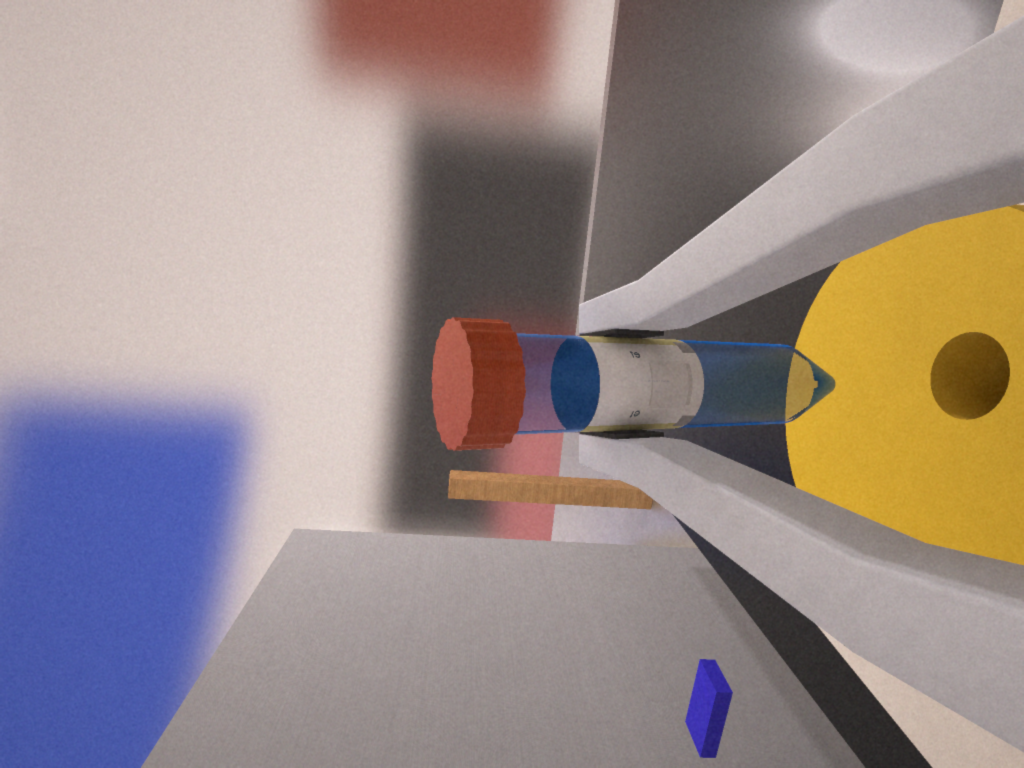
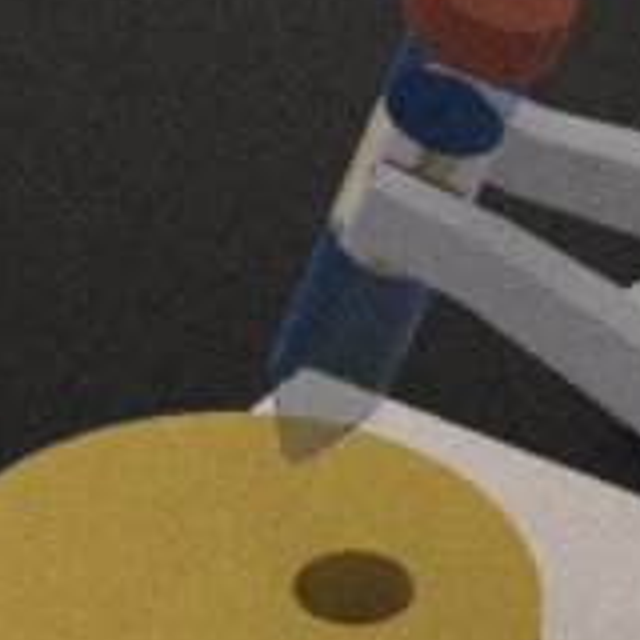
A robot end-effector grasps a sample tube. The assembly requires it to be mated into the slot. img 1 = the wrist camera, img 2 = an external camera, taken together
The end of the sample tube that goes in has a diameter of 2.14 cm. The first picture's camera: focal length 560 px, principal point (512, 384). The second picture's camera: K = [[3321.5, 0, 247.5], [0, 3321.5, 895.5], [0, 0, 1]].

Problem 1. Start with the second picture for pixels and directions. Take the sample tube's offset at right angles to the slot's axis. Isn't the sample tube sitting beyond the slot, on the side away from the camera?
No

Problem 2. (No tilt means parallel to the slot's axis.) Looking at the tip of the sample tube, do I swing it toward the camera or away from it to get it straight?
Toward

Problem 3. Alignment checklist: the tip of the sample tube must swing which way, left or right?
right

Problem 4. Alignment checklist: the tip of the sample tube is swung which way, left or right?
left

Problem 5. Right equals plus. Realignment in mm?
12 mm
